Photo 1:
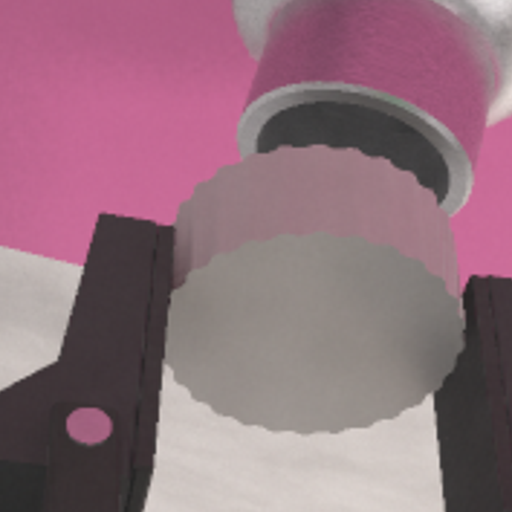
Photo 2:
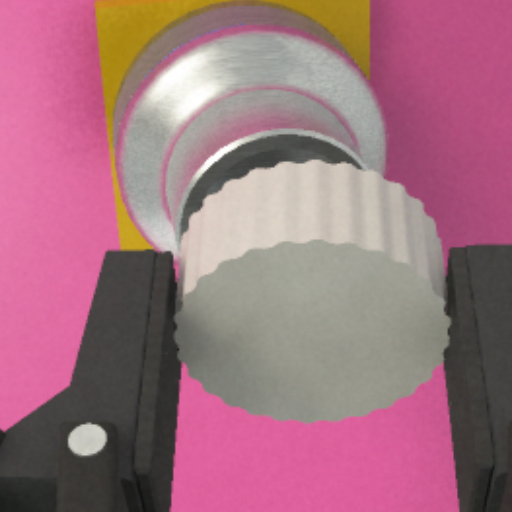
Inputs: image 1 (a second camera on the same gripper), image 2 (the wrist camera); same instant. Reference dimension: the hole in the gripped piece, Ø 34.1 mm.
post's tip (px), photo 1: (351, 167)
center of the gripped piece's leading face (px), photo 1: (310, 255)
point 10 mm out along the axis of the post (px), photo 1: (335, 226)
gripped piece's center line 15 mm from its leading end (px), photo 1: (312, 340)
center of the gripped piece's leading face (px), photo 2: (310, 259)
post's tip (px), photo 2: (281, 228)
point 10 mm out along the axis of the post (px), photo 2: (292, 258)
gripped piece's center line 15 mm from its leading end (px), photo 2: (312, 337)
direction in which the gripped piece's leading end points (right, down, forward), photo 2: [-0.01, -0.74, 0.68]
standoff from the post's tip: 1.44 cm
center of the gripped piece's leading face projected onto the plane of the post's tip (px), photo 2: (293, 216)
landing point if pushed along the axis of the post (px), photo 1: (335, 170)
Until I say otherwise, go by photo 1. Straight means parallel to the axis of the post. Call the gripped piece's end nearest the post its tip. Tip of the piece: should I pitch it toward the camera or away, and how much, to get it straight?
Toward, 15°
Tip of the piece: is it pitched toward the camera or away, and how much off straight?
Away, 15°
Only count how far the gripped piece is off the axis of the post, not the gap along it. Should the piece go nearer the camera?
Yes
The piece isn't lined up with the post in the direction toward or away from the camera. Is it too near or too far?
Too far
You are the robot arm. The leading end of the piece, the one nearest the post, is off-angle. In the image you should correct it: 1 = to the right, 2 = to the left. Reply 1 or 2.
1
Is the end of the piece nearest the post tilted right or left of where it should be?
left
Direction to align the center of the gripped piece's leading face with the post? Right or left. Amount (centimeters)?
right, 0.21 cm
